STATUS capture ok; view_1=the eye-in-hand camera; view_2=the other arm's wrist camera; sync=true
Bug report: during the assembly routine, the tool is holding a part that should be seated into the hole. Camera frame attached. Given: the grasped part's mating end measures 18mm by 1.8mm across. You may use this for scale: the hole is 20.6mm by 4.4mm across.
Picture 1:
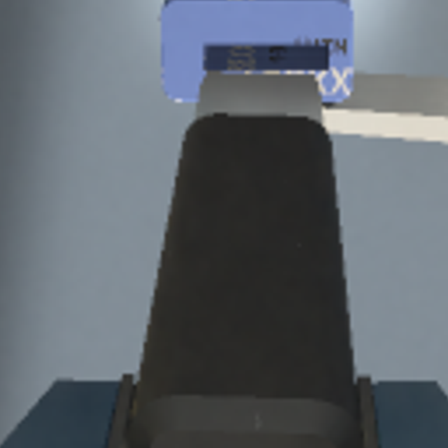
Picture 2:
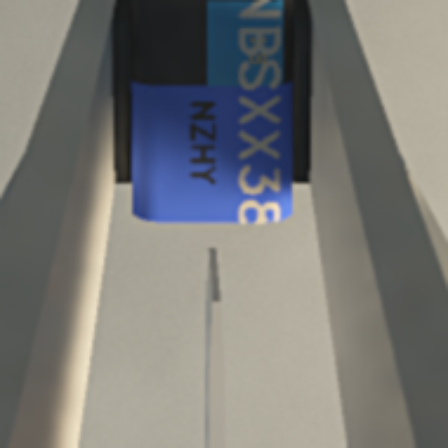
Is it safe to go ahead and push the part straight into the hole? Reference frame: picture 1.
Yes. It's lined up and straight, so guide it straight in.
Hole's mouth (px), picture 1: (265, 56)
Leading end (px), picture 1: (260, 75)
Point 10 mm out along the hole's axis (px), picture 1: (264, 76)
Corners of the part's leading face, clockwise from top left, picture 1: (207, 71), (314, 74), (314, 79), (207, 76)
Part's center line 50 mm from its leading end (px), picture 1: (254, 210)
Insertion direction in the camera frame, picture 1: [0.01, -0.36, 0.93]
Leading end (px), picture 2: (214, 272)
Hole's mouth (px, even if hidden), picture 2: (220, 180)
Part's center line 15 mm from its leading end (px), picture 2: (214, 396)
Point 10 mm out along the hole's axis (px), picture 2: (220, 263)
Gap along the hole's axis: 11.4 mm
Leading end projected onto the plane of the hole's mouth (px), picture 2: (214, 178)
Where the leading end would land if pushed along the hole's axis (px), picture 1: (262, 53)
